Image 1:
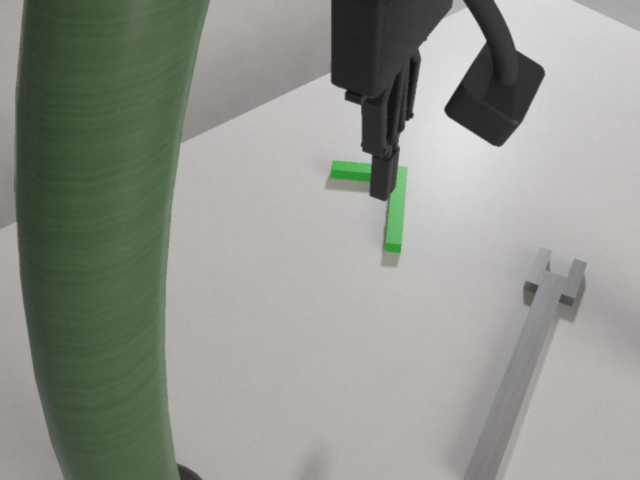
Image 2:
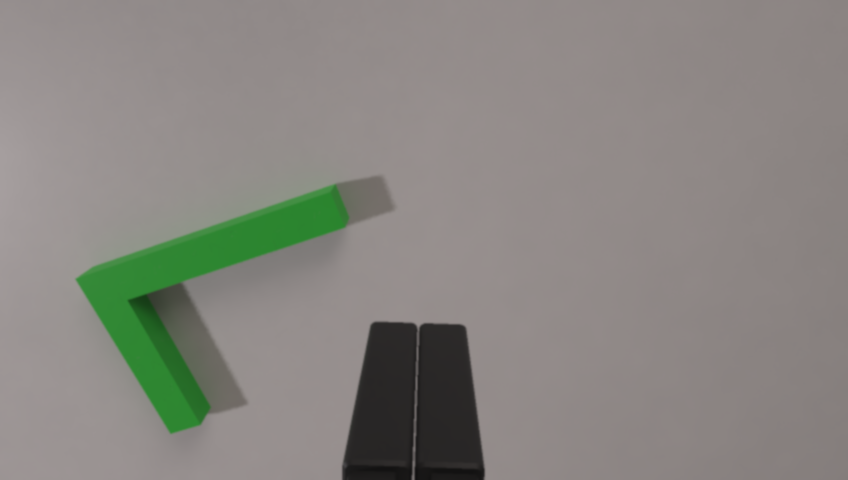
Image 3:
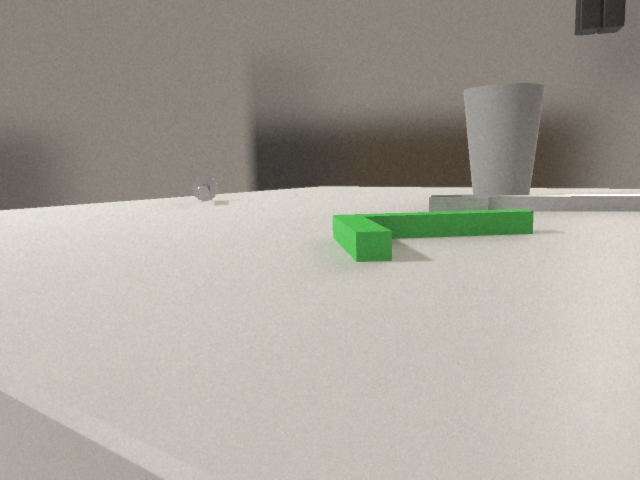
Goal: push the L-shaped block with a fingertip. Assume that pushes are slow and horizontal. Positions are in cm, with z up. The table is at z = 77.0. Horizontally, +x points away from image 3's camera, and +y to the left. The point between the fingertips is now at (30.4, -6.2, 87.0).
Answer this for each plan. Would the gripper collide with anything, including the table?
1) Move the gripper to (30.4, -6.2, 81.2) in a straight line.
No.
